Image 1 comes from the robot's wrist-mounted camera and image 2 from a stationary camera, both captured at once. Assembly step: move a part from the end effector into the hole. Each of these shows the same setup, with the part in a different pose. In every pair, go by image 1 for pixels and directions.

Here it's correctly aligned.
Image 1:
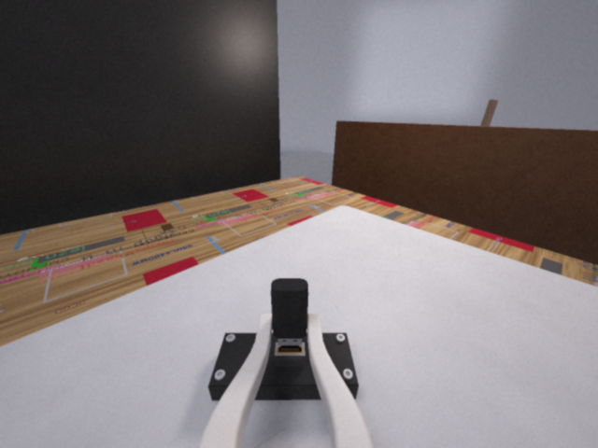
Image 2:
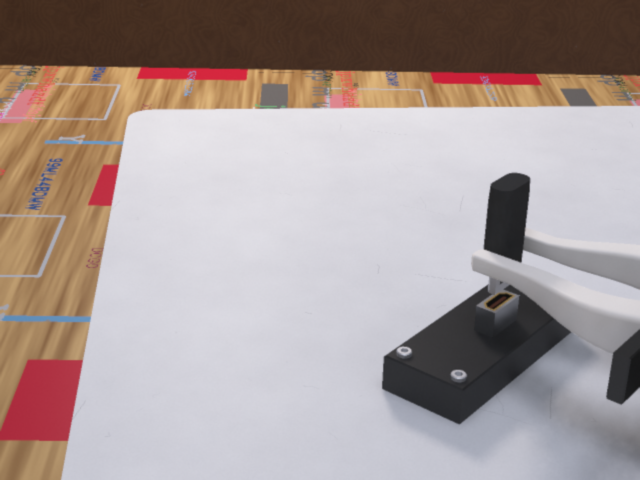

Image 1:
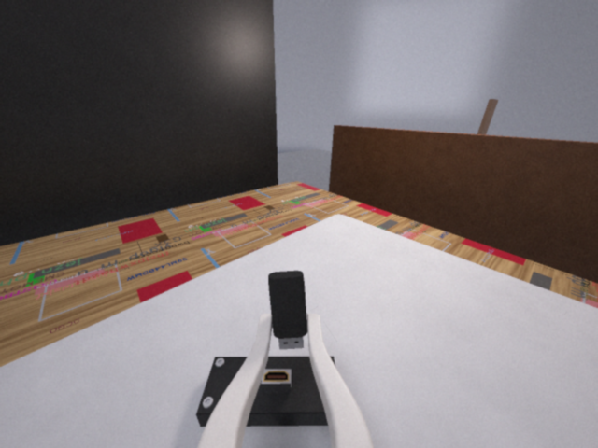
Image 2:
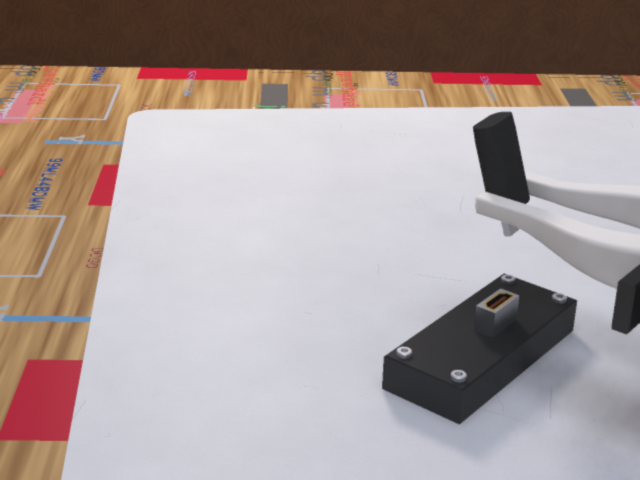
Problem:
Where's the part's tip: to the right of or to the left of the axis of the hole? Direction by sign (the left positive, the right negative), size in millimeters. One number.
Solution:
-9.7
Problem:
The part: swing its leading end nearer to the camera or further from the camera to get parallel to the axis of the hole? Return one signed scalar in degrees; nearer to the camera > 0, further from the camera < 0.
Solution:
-17
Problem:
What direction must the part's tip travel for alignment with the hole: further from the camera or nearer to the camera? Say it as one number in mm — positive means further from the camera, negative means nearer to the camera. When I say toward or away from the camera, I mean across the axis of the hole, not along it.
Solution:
-0.4
